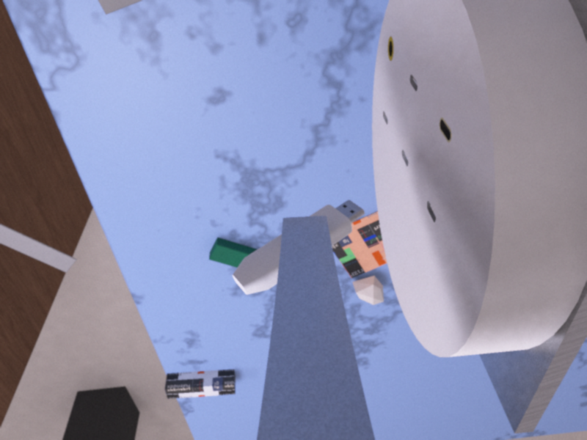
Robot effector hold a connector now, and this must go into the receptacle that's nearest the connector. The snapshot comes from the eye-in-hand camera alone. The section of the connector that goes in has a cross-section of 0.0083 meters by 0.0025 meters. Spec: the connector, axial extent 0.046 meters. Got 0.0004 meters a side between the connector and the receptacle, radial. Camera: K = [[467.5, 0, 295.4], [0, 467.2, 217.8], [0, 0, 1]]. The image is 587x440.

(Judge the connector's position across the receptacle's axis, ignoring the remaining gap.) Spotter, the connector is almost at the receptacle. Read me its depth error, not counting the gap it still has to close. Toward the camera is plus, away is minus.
-3.8 mm

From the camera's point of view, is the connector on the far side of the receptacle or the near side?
The far side

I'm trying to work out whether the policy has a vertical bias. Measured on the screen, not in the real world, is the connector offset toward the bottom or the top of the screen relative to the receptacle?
Top

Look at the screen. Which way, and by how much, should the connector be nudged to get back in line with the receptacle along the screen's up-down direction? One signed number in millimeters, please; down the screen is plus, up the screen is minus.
+3.7 mm

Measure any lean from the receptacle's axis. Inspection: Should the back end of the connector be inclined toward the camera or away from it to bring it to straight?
The back end should be inclined 19° away from the camera.

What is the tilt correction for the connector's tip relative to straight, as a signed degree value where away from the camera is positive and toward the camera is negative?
-19°

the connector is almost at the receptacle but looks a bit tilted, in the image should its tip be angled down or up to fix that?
its tip should be angled down.

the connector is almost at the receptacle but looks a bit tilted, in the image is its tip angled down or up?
its tip is angled up.
